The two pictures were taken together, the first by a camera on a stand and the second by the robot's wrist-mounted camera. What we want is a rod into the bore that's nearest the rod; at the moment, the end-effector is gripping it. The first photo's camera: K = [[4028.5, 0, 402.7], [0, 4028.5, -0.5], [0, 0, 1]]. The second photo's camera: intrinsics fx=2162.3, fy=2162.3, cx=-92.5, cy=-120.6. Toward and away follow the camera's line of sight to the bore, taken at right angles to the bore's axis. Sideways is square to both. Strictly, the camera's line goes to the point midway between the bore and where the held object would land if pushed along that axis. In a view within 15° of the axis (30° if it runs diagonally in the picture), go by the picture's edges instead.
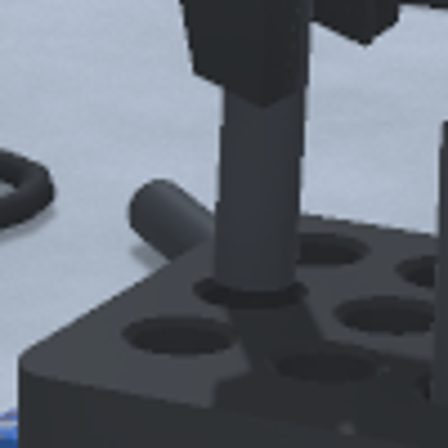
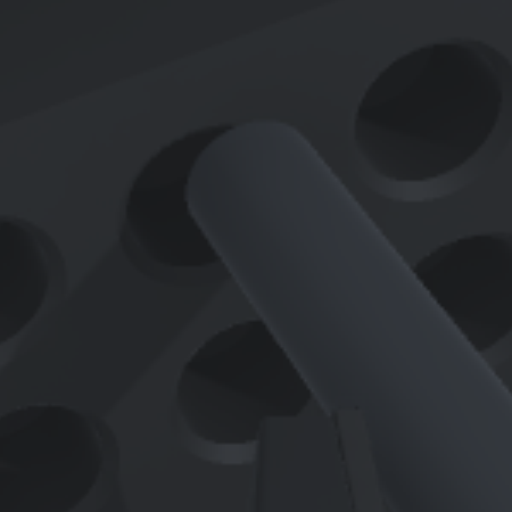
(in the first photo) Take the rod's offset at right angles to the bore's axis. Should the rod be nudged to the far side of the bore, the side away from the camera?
No

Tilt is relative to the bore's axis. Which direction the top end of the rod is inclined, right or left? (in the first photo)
It is inclined to the right.
